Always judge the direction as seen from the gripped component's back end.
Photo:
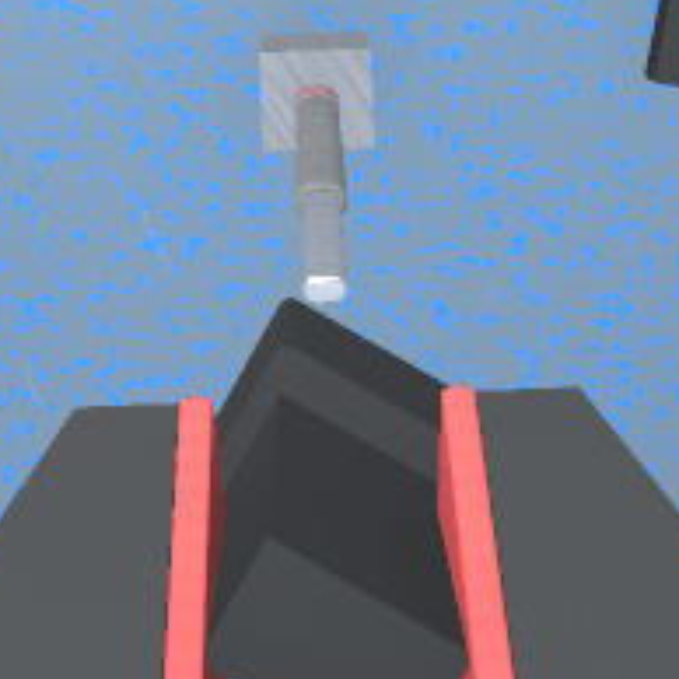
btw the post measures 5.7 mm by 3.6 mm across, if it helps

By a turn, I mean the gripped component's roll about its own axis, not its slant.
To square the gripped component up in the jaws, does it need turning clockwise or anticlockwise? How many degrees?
32° anticlockwise
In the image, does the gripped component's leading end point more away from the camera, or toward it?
Away
